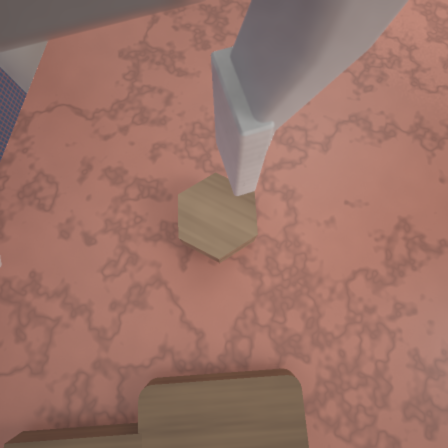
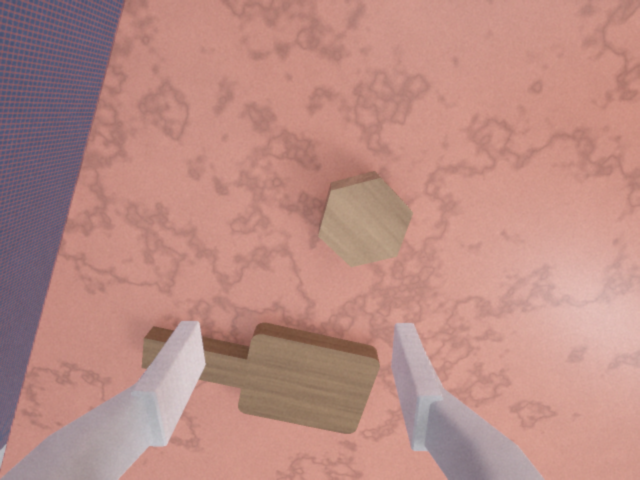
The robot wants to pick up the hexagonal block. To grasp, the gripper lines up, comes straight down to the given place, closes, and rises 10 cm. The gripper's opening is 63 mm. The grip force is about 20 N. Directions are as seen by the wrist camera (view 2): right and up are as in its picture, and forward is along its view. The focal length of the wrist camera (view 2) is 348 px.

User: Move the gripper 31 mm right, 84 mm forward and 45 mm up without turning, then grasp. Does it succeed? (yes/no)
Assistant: yes
